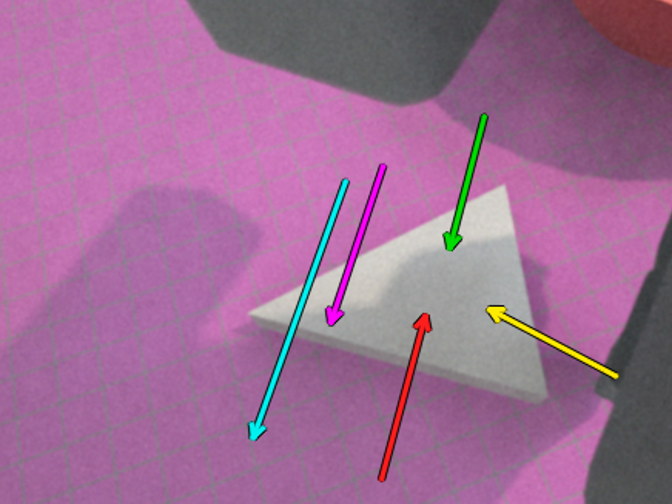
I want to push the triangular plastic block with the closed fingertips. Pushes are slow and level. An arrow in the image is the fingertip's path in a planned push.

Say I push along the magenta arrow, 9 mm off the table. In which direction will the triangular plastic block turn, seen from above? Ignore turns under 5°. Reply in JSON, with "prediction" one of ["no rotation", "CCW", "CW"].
{"prediction": "CCW"}
